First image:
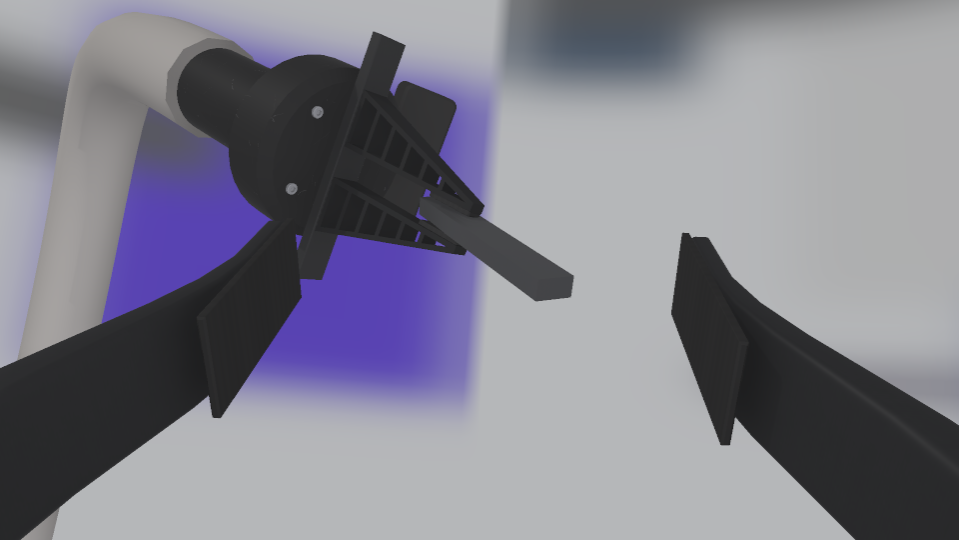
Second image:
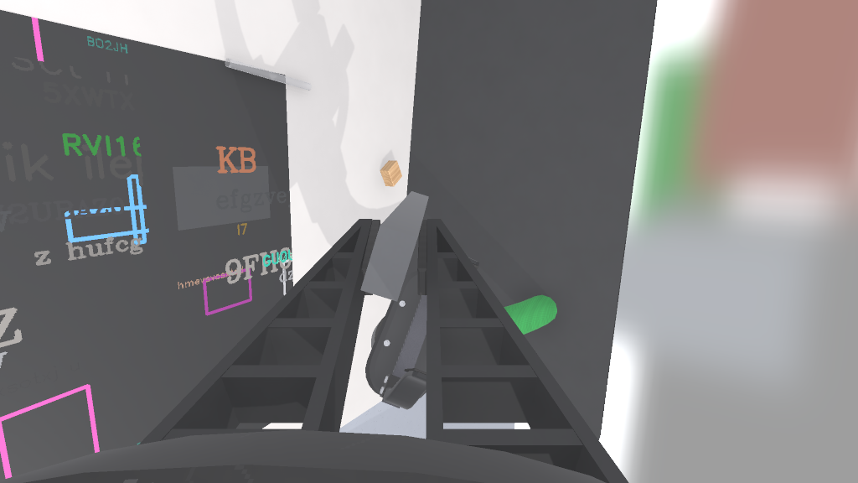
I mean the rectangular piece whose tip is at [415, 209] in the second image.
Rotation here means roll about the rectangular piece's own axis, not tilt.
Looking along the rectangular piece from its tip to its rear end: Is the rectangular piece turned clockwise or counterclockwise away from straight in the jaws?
Counterclockwise
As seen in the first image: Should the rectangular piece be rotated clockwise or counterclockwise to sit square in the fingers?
Clockwise
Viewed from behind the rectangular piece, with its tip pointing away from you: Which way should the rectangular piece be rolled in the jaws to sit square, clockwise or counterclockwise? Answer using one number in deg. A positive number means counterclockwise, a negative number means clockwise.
18
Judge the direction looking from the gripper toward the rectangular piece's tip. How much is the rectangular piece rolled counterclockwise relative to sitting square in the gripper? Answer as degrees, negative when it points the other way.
-18
